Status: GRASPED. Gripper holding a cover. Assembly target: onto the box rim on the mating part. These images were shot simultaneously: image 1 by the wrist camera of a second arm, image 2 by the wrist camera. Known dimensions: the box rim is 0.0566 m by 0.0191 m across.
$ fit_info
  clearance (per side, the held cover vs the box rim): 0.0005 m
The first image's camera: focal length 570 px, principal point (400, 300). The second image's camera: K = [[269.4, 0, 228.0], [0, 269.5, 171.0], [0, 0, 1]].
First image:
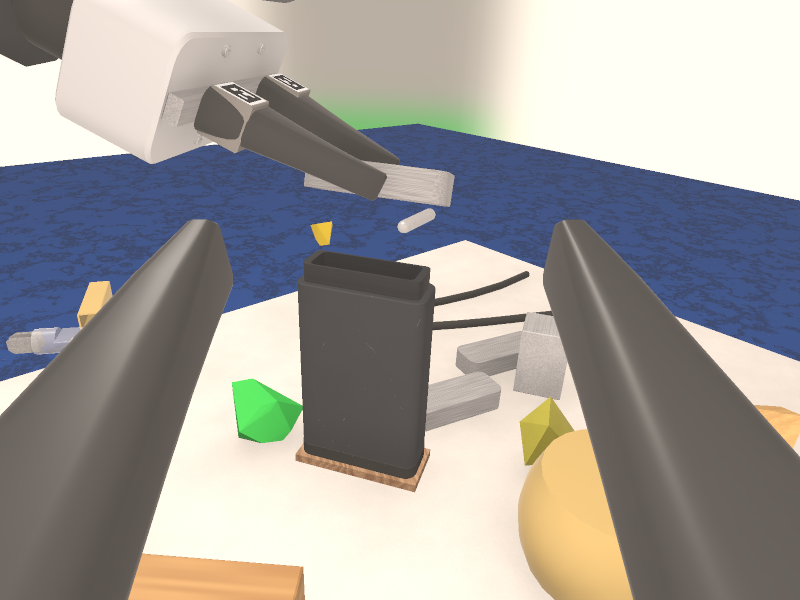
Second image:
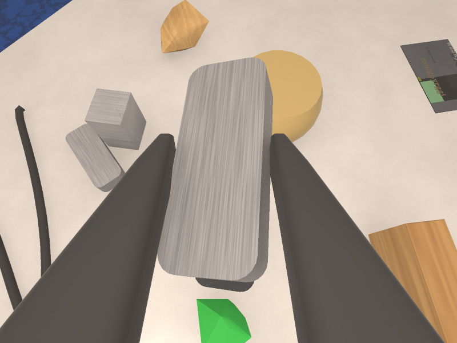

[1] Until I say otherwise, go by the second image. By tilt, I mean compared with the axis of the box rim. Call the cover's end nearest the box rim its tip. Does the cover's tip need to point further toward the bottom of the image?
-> No
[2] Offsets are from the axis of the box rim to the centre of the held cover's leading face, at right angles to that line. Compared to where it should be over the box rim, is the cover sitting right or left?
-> left
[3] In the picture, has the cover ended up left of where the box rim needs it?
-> Yes
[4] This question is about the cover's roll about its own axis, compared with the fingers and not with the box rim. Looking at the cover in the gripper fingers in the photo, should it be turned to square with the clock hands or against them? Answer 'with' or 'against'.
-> against
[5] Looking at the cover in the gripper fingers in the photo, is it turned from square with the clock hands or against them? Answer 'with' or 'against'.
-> with
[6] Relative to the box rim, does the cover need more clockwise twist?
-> Yes.
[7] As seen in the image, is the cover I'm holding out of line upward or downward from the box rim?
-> upward
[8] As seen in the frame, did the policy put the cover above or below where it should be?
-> Above
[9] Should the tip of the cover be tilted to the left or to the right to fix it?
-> The tip should be tilted to the left.
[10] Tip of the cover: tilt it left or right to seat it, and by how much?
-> Left by 17.2°
